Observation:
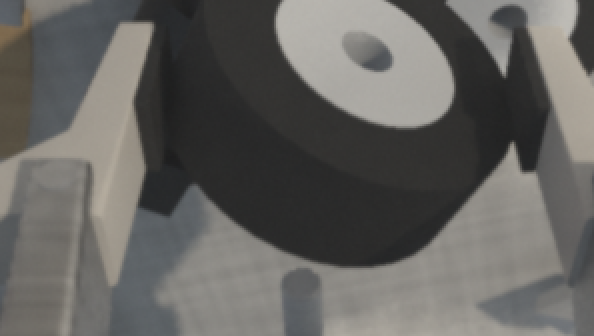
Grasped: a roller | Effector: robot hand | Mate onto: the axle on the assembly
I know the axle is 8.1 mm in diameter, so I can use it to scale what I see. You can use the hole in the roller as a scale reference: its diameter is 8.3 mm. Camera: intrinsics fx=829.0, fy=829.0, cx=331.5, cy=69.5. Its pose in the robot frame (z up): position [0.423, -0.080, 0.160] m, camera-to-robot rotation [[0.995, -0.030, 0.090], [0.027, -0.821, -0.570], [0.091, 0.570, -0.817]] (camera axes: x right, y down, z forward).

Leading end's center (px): (314, 134)
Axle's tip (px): (301, 282)
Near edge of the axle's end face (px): (301, 297)
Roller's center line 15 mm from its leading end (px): (355, 70)
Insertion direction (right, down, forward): [0.01, 0.77, 0.64]
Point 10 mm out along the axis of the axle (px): (299, 250)
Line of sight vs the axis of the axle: 36°
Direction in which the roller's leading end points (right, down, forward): [-0.41, 0.68, 0.61]
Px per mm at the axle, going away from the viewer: 4.4
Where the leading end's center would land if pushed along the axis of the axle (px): (319, 288)
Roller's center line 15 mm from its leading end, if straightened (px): (312, 61)
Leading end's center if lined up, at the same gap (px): (292, 129)
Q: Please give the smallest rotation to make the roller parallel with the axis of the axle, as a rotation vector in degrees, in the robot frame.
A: [-4, -2, 24]
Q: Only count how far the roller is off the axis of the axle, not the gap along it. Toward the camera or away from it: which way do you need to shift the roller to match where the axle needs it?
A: Away
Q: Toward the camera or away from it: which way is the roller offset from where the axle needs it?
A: Toward
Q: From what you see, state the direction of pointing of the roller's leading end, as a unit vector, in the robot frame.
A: [-0.37, -0.91, -0.15]
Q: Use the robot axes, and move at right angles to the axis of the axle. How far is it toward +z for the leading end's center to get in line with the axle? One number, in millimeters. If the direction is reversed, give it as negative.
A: -1.5
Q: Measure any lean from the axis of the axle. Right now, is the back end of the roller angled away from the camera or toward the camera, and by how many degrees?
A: Toward the camera, 4 degrees
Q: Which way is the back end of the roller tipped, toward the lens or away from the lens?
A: Toward the lens
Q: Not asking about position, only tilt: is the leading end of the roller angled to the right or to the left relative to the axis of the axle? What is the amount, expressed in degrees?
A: Left, 25°
